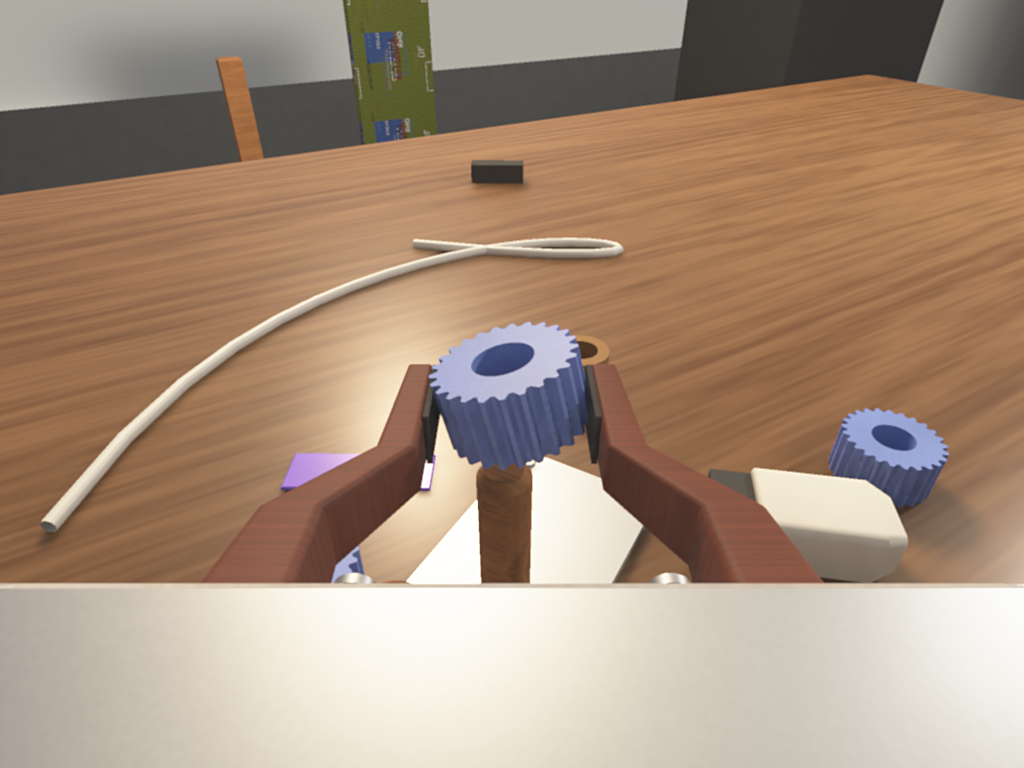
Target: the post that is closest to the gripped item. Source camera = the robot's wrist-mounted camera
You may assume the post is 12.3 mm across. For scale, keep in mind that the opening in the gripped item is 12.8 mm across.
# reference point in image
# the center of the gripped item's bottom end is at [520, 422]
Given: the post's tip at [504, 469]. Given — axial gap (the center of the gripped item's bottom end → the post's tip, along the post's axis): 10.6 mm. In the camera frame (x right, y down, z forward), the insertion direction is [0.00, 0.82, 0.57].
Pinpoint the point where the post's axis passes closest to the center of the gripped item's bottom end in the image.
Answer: [504, 431]
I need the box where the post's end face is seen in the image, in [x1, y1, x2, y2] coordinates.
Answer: [485, 457, 523, 483]
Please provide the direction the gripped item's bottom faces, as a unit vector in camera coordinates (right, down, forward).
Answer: [0.23, 0.83, 0.50]
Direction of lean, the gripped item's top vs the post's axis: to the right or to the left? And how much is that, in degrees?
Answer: 13.5° left
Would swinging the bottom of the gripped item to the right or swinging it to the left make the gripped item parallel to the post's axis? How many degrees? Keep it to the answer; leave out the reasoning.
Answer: 13.5° left
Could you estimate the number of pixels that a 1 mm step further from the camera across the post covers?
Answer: 3.2
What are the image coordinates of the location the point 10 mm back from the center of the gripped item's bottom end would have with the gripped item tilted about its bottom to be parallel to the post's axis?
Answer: [521, 383]
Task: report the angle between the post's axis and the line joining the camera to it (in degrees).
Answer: 47.3
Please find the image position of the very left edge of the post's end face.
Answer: [484, 469]
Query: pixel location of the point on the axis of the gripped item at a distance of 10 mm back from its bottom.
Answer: [509, 382]
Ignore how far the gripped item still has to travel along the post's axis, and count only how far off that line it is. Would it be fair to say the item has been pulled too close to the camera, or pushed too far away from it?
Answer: pushed
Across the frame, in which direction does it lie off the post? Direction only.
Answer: right
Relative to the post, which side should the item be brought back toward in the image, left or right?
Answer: Left
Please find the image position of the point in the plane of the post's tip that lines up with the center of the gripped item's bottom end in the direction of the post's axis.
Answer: [520, 461]
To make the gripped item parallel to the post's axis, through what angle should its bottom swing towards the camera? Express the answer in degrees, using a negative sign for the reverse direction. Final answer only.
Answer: -4.0
